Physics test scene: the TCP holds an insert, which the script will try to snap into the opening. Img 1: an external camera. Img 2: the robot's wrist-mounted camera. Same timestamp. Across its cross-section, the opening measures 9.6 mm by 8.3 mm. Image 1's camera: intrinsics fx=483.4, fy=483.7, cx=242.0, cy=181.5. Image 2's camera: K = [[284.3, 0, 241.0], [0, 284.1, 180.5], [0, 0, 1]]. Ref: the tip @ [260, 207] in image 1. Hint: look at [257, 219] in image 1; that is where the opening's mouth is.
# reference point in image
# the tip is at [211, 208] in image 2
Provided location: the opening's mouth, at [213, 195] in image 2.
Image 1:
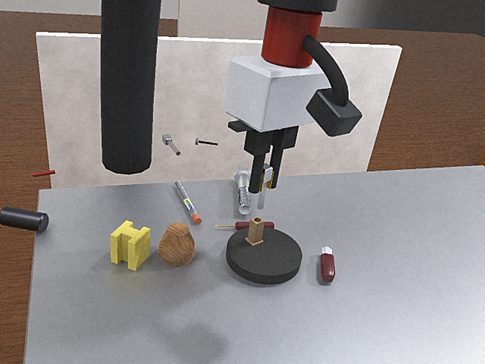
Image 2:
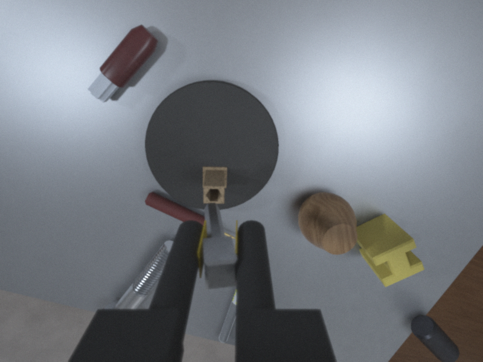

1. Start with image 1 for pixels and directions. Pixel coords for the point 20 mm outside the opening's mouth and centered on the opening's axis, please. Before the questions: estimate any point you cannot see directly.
[259, 206]
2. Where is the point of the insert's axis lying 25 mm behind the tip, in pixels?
[262, 190]
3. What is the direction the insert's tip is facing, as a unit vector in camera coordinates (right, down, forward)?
[-0.08, 0.80, 0.60]
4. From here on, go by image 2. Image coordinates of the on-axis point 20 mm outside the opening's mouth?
[213, 210]
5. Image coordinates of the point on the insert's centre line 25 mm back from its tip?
[214, 230]
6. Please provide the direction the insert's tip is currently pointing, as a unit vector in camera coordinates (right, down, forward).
[-0.16, -0.31, 0.94]
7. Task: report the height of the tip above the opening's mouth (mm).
17.6 mm
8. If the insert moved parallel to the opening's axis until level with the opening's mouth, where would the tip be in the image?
[212, 195]
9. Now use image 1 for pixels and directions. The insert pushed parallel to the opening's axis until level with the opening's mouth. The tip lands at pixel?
[257, 219]
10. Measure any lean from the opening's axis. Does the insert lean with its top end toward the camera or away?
toward
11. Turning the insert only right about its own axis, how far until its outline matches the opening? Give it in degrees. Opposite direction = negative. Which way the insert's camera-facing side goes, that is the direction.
-3
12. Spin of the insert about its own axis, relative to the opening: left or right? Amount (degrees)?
right, 3°
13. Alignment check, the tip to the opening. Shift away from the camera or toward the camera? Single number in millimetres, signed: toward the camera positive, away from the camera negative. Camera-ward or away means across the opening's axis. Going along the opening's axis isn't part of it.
+0.7
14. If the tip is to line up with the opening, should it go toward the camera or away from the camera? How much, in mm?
toward, 0.7 mm
